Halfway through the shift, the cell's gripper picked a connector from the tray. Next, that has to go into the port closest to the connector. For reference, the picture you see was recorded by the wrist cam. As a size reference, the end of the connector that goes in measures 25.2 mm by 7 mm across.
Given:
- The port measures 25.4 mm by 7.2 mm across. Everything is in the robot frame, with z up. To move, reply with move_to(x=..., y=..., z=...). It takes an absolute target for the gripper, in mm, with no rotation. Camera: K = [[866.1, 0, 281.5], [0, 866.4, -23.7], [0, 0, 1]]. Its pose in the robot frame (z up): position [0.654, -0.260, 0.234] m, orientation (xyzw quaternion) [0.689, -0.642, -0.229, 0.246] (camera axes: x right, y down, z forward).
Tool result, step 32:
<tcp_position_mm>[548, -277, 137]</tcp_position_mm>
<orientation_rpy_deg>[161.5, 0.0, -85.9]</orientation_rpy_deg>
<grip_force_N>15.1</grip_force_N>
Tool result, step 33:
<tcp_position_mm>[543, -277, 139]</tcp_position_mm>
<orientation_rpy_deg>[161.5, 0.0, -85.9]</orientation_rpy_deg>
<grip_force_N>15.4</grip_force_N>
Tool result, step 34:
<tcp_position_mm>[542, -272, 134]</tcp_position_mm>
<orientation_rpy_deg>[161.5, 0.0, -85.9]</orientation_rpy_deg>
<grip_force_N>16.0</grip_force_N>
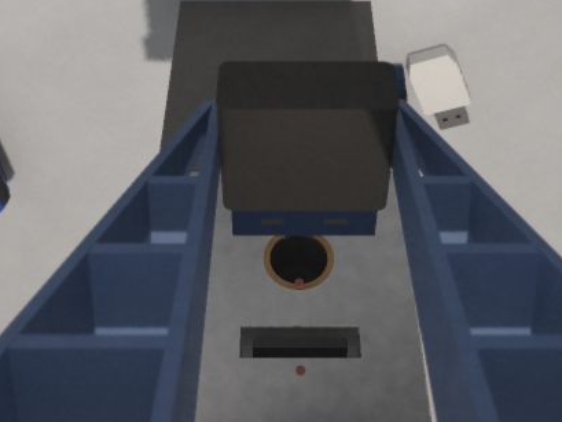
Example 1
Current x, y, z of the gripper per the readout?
[542, -272, 134]
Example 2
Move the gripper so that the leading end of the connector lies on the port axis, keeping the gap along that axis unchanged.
move_to(x=542, y=-272, z=134)
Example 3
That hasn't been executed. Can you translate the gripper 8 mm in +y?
move_to(x=542, y=-264, z=134)
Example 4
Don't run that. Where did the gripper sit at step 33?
[543, -277, 139]
